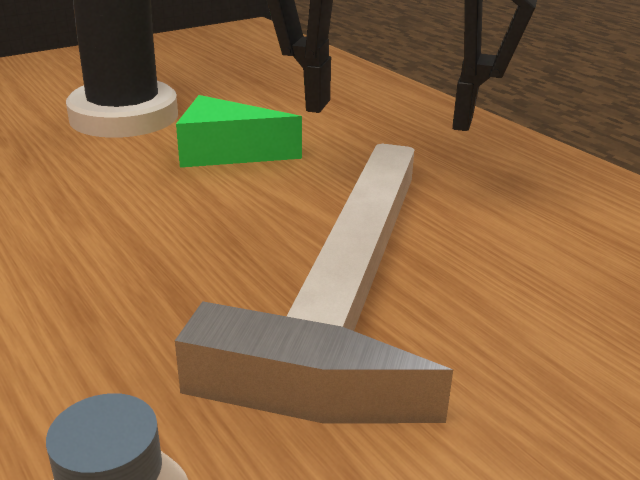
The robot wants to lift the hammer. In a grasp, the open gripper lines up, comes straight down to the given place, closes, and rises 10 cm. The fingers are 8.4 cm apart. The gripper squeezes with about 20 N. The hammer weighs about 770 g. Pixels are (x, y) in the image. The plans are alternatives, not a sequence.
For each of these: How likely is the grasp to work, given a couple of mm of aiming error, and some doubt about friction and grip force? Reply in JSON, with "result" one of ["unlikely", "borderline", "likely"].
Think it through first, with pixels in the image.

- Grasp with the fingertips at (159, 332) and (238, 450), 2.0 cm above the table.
Way in: clear.
The fingers overlap it by 1.1 cm from their tips.
They meet a corner or a slope.
That's too steep for friction to hold.
Answer: {"result": "unlikely"}

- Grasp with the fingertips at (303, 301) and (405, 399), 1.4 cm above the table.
Way in: a finger hits the hammer at (441, 369).
Answer: {"result": "unlikely"}
